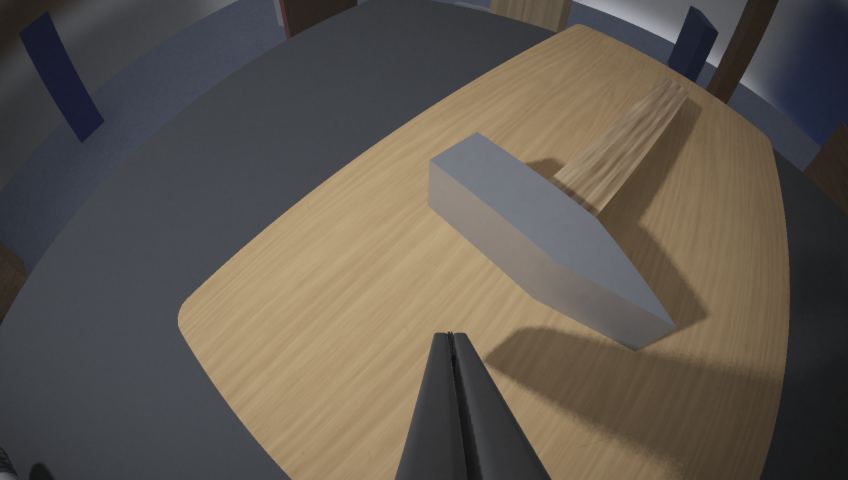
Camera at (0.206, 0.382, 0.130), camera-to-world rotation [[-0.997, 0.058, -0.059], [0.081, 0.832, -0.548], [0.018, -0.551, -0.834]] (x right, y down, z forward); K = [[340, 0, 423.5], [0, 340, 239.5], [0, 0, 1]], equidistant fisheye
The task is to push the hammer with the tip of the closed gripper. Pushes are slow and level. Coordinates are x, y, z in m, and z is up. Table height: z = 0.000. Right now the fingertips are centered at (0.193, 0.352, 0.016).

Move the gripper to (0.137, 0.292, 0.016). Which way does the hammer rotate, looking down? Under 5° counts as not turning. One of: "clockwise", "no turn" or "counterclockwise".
no turn
